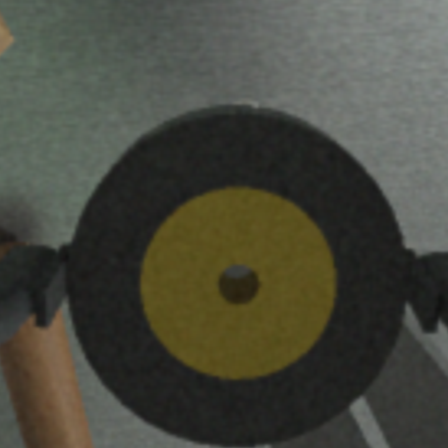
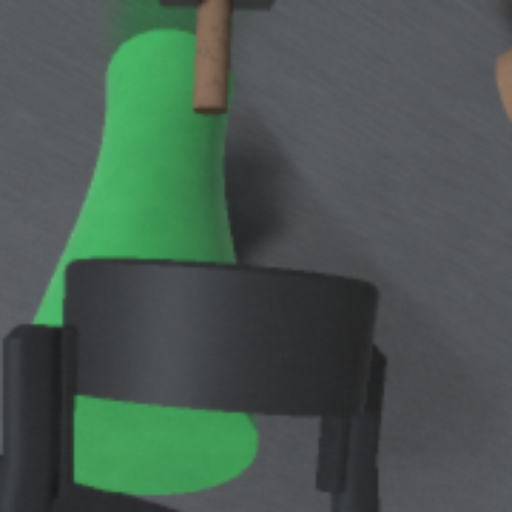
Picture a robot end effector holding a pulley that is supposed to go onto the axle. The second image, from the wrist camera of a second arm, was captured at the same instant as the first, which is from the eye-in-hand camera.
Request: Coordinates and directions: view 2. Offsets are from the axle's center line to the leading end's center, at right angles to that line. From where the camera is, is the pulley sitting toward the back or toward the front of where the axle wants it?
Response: front

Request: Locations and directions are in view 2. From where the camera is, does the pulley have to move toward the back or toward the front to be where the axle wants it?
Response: back

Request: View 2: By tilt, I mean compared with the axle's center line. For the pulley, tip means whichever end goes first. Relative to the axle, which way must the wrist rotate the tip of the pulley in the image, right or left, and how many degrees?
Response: Left, 2 degrees

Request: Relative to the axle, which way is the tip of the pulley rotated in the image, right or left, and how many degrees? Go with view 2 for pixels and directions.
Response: Right, 2 degrees

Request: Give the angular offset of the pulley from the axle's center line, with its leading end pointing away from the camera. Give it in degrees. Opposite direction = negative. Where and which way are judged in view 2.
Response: -2

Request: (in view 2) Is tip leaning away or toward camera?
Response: toward
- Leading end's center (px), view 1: (236, 259)
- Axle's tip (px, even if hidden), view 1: (245, 205)
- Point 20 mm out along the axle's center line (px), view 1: (245, 232)
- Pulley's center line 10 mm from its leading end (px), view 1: (237, 273)
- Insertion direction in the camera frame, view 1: [-0.02, -0.22, 0.97]
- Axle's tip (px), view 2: (210, 110)
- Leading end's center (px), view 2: (221, 275)
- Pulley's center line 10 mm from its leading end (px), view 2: (214, 347)
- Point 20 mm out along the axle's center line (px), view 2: (202, 261)
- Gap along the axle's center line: 22.0 mm
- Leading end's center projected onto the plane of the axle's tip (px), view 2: (230, 106)
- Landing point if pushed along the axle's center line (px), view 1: (237, 227)
